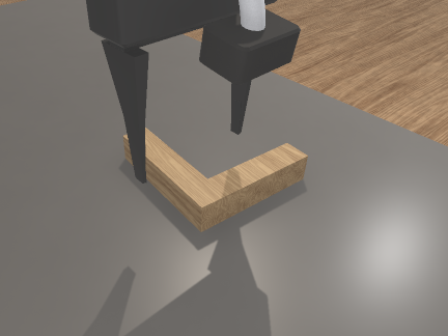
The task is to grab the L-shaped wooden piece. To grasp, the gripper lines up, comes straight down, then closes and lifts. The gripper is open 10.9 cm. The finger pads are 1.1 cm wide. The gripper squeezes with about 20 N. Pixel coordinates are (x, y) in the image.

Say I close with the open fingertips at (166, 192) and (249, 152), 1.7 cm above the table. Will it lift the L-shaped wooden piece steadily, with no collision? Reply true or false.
true
